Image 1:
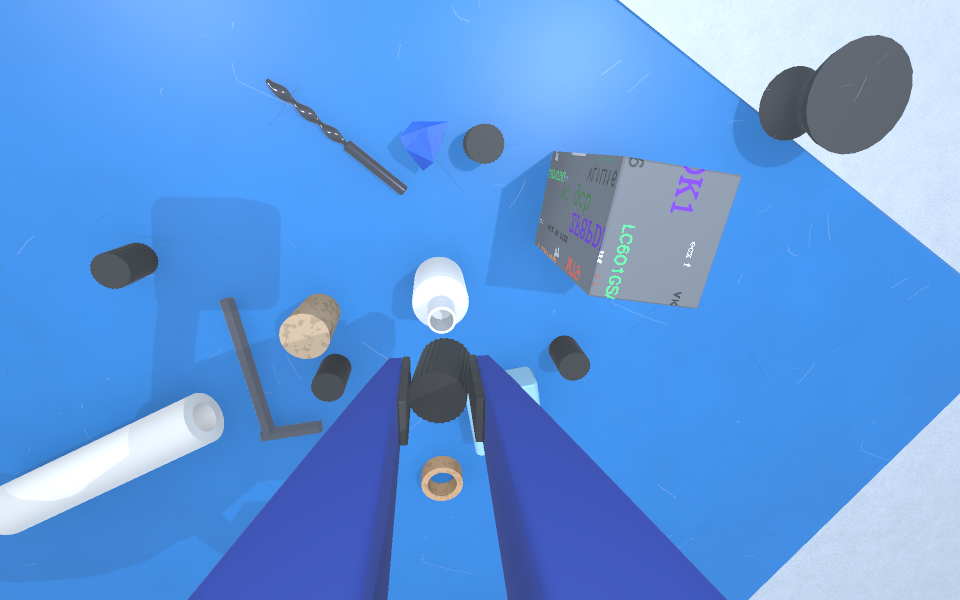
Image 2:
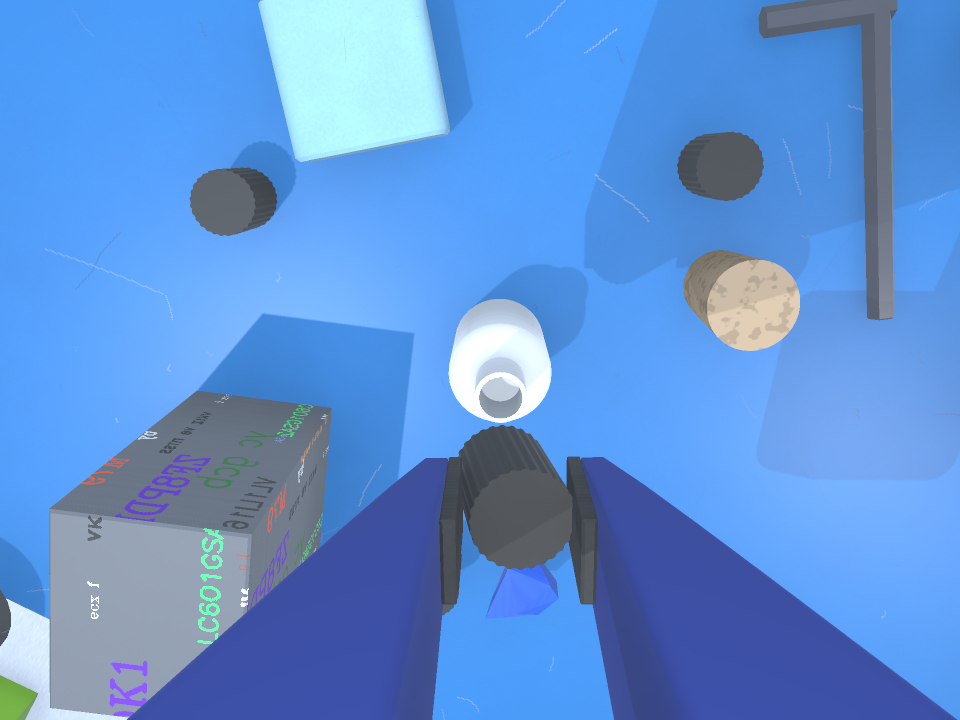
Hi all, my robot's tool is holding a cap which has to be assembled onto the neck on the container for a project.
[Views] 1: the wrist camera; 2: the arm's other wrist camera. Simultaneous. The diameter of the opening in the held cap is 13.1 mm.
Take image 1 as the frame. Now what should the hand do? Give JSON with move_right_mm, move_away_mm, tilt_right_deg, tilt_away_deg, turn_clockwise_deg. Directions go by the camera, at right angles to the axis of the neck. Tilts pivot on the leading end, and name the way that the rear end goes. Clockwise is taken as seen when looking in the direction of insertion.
{"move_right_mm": -0.4, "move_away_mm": 1.7, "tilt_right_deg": 9, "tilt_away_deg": 0, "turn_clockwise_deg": 0}
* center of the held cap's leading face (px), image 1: [445, 361]
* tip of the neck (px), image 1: [441, 320]
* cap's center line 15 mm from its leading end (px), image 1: [440, 385]
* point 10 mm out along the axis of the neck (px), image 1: [442, 330]
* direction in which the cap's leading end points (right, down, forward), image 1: [0.08, -0.34, 0.94]
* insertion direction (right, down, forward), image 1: [-0.08, -0.33, 0.94]
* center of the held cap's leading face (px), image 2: [500, 469]
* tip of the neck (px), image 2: [500, 398]
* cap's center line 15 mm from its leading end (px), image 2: [515, 502]
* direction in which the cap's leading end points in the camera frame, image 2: [-0.14, -0.23, 0.96]
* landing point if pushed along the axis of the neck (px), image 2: [499, 404]
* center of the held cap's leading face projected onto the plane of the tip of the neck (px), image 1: [442, 316]

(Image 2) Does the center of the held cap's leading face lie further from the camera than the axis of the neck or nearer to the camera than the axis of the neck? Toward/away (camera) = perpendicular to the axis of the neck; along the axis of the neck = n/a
further

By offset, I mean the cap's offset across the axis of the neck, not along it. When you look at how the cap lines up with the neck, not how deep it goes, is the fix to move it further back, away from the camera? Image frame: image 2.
No
